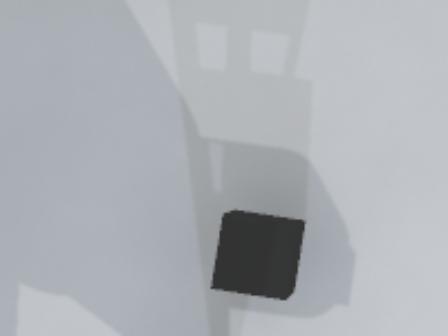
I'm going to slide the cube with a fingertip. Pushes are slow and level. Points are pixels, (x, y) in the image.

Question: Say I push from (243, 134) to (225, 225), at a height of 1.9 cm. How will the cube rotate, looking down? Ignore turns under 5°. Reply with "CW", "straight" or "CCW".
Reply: CCW

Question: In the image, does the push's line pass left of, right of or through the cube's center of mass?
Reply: Left of it

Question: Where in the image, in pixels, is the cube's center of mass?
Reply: (259, 253)
